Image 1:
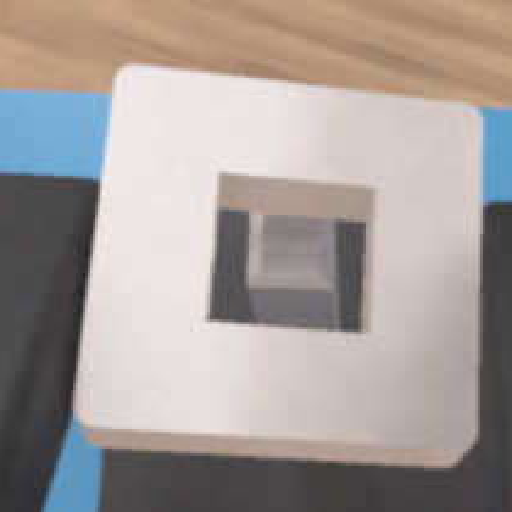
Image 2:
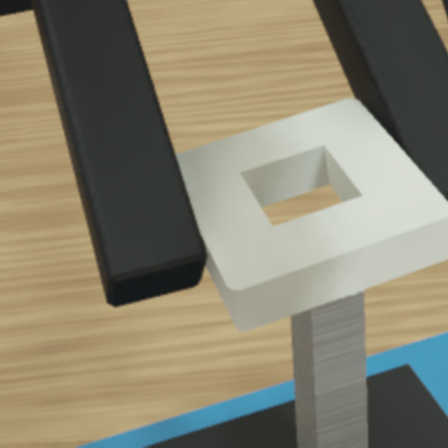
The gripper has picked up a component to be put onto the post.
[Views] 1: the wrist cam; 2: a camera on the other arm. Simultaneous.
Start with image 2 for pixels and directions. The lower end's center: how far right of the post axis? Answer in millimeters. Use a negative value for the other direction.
-2.0

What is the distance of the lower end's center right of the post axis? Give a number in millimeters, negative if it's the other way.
-2.0

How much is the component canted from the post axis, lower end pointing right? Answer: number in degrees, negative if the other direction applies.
+5

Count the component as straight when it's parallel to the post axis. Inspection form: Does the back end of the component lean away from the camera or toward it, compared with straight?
The back end leans 4° toward the camera.

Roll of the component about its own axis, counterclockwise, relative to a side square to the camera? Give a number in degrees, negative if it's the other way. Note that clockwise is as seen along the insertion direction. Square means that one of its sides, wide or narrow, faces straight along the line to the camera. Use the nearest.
+17

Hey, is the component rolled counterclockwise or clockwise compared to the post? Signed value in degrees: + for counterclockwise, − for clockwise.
-2

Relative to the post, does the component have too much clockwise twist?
Yes.

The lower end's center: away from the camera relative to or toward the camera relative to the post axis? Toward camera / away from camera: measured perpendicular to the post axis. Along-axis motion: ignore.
Away

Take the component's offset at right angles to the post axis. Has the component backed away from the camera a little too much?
Yes

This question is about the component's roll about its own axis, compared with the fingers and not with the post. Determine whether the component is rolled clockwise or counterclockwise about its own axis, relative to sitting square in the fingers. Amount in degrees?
0 degrees
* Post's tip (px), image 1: [291, 242]
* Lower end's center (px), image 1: [288, 283]
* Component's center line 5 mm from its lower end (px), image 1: [292, 257]
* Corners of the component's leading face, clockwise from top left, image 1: [123, 105], [466, 143], [460, 469], [81, 447]
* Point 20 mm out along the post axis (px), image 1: [274, 124]
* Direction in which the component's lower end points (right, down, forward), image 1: [-0.20, 0.31, 0.93]
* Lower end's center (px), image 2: [305, 224]
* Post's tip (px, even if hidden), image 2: [325, 274]
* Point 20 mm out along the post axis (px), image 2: [318, 123]
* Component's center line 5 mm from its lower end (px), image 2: [300, 190]
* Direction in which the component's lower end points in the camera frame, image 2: [0.17, 0.88, 0.43]
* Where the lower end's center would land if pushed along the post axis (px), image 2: [307, 251]
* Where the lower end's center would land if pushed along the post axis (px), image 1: [291, 300]

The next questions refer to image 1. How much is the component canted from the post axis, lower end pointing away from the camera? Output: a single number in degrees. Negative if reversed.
-1
